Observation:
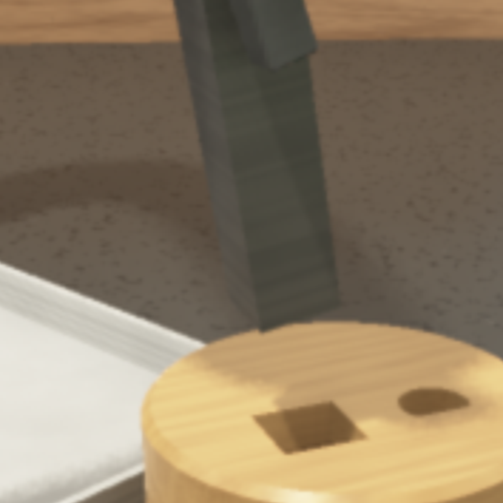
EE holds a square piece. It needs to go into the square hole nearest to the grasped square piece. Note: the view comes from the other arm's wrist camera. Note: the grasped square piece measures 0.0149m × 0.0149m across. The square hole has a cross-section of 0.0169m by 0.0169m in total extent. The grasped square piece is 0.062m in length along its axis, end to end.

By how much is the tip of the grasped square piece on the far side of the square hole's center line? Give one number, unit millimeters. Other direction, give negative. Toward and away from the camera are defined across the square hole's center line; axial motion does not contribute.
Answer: -2

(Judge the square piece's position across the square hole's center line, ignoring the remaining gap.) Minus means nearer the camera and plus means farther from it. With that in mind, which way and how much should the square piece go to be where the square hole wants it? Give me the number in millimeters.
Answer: +2 mm
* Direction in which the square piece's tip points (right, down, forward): [0.11, 0.79, 0.60]
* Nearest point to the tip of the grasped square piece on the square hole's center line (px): (310, 300)

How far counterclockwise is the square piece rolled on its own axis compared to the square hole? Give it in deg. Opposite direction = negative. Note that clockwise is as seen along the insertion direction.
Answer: 0

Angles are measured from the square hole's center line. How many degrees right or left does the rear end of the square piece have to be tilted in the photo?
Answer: 8° right.

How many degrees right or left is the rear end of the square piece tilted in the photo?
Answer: 8° left.
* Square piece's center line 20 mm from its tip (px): (267, 195)
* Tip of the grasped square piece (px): (284, 304)
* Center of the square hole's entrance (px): (309, 427)
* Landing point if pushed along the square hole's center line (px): (284, 431)
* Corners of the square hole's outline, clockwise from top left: (250, 415), (331, 400), (370, 438), (284, 455)

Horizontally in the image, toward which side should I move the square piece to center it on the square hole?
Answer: The right.

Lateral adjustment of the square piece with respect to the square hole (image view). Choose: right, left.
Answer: Right

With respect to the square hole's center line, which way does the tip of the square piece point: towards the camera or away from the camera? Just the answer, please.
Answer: Away

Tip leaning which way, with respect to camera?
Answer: Away from the camera.

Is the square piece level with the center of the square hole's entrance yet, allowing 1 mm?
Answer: No

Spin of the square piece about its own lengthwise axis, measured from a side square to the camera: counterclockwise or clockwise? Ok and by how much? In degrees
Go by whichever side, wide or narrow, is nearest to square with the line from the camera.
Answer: 19 degrees counterclockwise
